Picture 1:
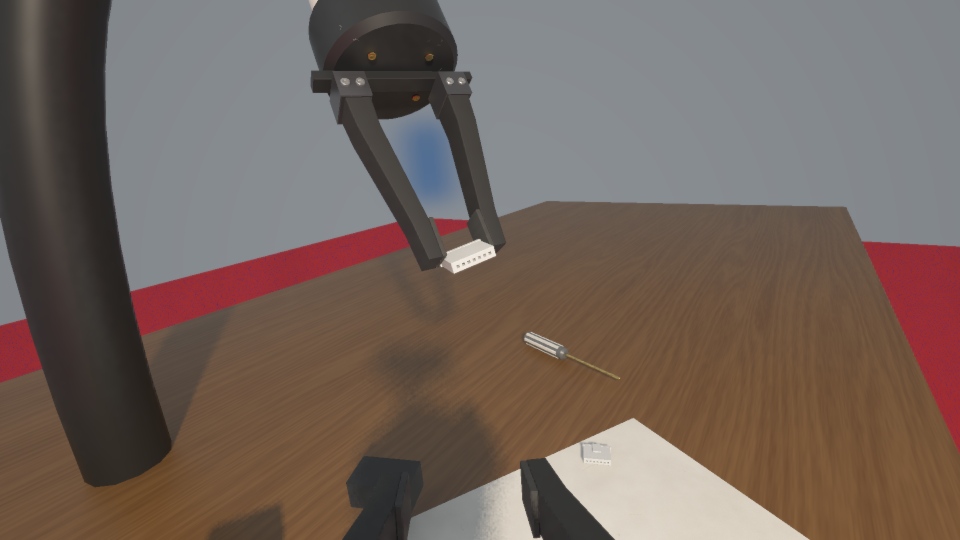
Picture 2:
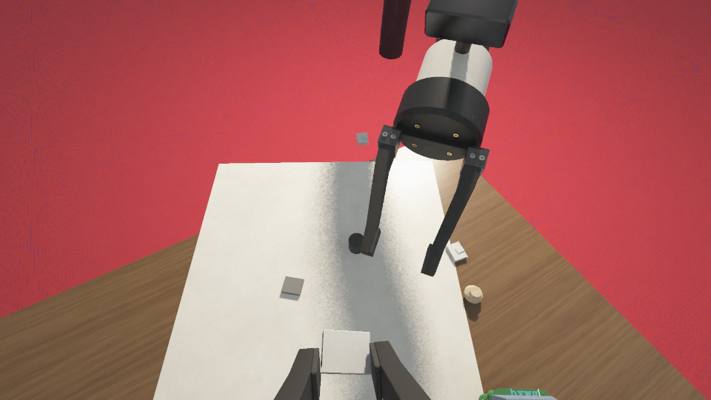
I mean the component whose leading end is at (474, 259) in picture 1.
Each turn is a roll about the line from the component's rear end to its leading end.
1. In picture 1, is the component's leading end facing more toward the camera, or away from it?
Toward
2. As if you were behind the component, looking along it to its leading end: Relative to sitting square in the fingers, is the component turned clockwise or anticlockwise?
Clockwise
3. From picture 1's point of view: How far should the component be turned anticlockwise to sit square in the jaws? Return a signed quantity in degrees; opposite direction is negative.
-11.5
